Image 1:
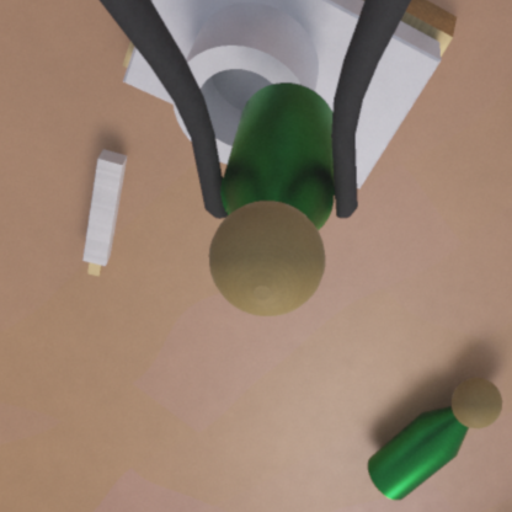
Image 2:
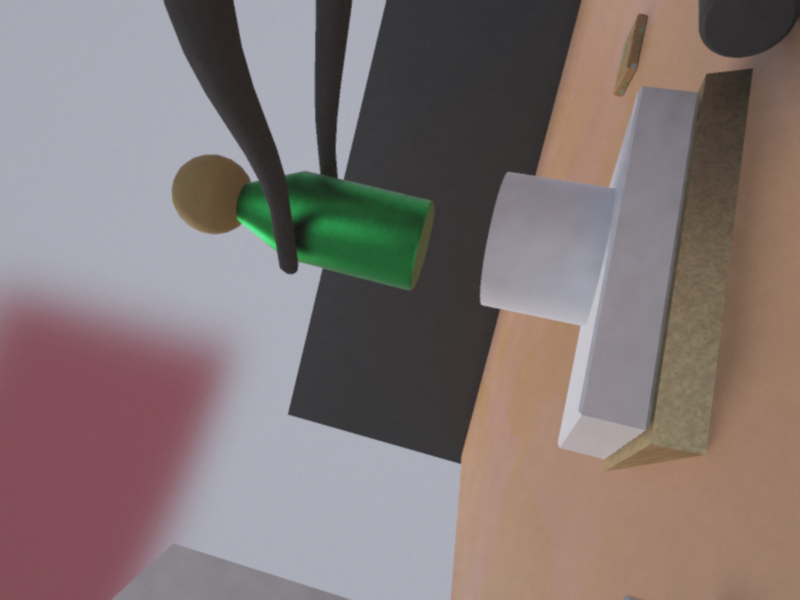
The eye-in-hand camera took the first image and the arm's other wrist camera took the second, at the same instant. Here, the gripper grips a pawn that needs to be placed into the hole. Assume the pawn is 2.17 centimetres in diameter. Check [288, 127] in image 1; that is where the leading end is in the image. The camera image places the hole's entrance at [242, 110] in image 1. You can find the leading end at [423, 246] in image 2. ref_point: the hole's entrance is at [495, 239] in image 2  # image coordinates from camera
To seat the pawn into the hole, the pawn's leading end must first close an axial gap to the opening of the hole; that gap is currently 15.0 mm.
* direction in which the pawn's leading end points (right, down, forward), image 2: [0.96, 0.25, -0.12]

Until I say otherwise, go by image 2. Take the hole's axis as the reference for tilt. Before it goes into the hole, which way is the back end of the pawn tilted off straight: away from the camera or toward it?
The back end is tilted 7° toward the camera.

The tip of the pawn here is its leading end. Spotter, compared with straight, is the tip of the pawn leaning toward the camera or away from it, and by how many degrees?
Away from the camera, 7°
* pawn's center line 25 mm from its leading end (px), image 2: [323, 221]
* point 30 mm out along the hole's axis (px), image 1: [219, 180]
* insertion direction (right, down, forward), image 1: [0.01, -0.68, 0.74]
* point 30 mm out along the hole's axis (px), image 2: [382, 219]
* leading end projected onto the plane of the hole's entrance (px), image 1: [295, 95]
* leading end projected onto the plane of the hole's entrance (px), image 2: [485, 258]

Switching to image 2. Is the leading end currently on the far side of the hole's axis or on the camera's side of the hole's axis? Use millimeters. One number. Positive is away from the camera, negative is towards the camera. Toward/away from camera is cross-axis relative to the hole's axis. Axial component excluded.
-13.3

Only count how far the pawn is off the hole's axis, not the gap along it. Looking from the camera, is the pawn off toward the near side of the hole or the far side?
Near side
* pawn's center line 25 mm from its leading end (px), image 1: [280, 179]

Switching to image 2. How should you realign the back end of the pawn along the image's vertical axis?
Tilt it down

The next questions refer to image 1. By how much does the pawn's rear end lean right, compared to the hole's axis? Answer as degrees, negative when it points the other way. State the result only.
1
